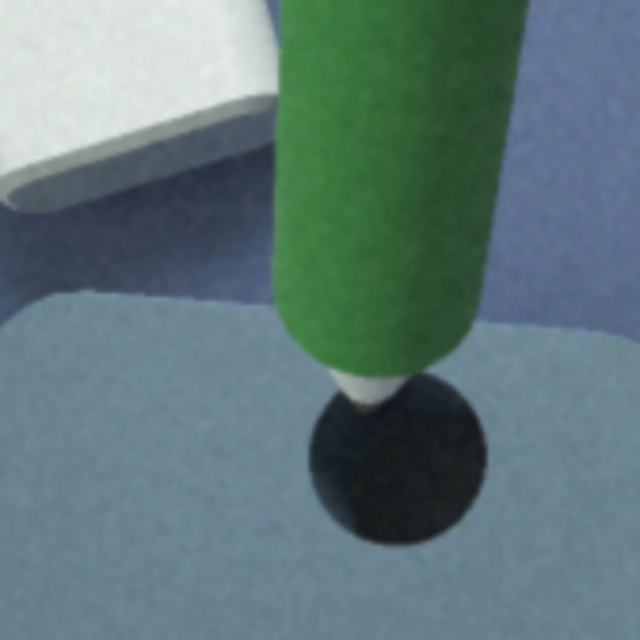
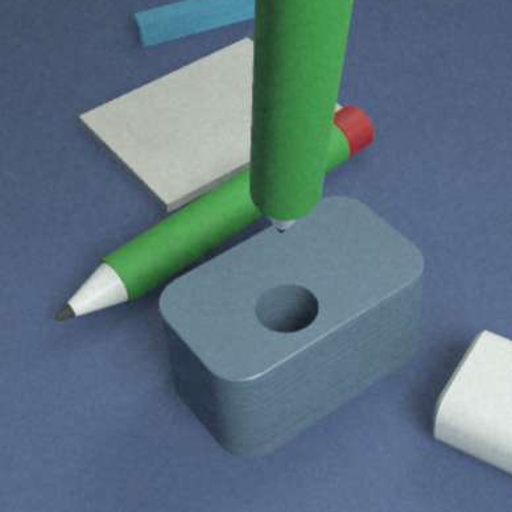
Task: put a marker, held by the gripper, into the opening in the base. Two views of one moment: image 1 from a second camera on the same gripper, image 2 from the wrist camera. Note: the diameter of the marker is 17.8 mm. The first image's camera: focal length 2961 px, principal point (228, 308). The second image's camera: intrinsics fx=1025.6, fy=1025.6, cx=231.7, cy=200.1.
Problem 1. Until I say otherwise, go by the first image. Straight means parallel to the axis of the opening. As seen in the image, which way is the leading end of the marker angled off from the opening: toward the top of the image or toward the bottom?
bottom

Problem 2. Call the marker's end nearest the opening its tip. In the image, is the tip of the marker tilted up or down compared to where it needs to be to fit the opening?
down

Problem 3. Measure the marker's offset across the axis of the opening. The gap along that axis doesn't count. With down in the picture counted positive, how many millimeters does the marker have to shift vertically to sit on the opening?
0.9 mm

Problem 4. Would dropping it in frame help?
Yes

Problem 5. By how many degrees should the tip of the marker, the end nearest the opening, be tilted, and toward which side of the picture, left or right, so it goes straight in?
9° to the right

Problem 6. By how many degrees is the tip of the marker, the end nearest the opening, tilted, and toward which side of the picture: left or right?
9° to the left
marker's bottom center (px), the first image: (365, 404)
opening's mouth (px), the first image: (397, 456)
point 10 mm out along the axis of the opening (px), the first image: (386, 445)
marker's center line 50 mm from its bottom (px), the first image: (392, 124)
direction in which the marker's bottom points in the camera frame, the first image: [0.00, 0.46, 0.89]
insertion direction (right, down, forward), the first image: [0.17, 0.17, 0.97]
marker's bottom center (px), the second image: (281, 230)
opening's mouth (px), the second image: (286, 308)
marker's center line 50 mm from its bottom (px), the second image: (290, 132)
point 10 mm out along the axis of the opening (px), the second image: (285, 284)
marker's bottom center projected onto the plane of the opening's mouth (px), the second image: (286, 311)
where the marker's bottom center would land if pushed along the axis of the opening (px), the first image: (405, 447)

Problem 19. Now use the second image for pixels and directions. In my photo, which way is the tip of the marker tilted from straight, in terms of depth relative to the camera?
Away from the camera

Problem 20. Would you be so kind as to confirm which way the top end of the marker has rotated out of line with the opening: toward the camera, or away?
Toward
